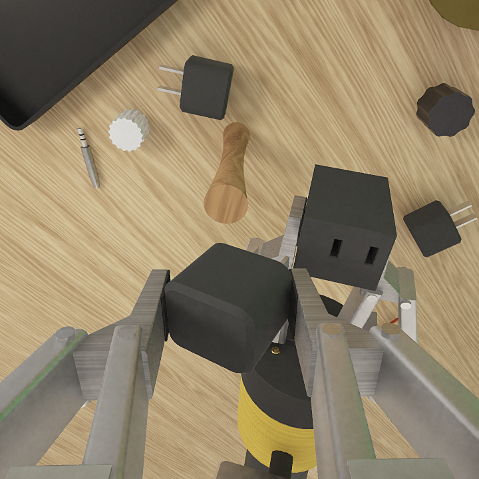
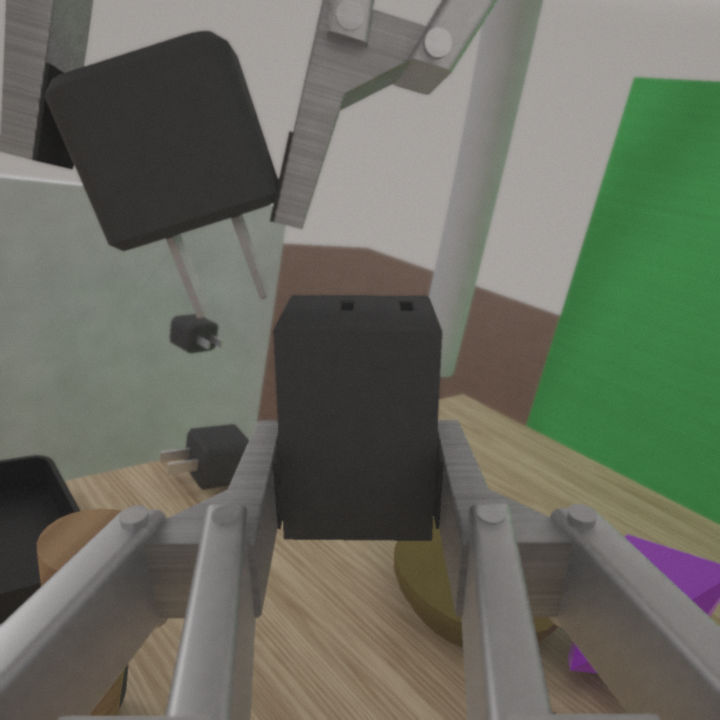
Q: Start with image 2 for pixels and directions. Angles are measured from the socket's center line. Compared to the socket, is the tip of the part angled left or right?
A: Right.
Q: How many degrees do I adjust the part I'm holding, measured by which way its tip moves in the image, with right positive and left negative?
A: -16.5°
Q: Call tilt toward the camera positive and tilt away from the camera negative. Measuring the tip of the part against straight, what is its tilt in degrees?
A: +2.8°
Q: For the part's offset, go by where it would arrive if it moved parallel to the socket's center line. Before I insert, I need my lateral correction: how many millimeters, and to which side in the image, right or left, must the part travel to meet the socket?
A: 29.1 mm, right
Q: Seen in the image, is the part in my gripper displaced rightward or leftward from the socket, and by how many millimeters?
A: Leftward, 29.1 mm
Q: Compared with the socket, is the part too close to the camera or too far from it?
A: Too close
